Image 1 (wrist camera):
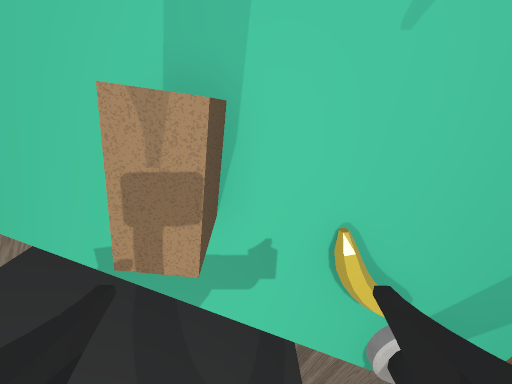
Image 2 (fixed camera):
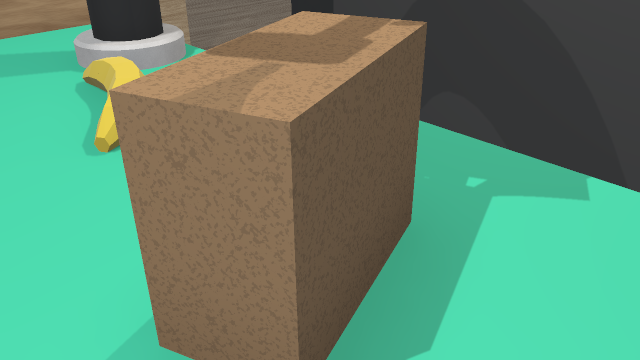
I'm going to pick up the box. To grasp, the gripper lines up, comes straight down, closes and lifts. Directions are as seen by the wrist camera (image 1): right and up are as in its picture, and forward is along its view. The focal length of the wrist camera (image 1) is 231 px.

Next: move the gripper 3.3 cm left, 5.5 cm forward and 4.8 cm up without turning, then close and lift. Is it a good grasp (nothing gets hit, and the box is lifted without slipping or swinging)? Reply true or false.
true

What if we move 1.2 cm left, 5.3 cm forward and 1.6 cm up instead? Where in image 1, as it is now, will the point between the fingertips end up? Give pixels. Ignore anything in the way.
(230, 230)

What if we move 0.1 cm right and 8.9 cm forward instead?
(252, 242)
